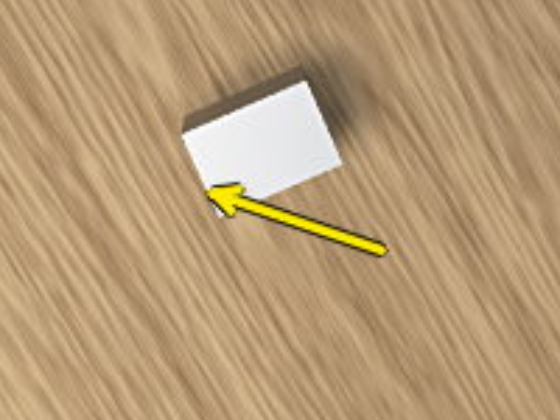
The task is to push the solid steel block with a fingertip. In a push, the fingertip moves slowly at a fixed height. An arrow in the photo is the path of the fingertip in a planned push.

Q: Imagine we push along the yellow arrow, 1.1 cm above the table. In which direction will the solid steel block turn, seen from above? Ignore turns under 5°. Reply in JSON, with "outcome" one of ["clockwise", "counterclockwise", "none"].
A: {"outcome": "clockwise"}
